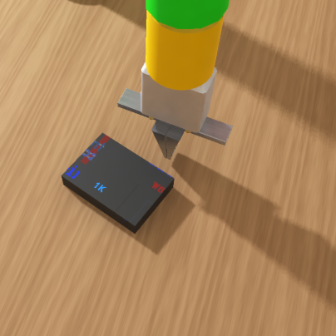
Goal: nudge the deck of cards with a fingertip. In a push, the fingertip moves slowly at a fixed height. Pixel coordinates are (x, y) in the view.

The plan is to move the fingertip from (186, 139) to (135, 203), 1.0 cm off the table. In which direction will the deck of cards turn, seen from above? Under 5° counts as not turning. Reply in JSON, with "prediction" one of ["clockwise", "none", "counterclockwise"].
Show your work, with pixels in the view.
In the view, it goes mostly down.
The center of mass is at (118, 181).
The push's line passes right of the center of mass.
Pushing down, right of the center of mass, turns it clockwise.
Answer: {"prediction": "clockwise"}
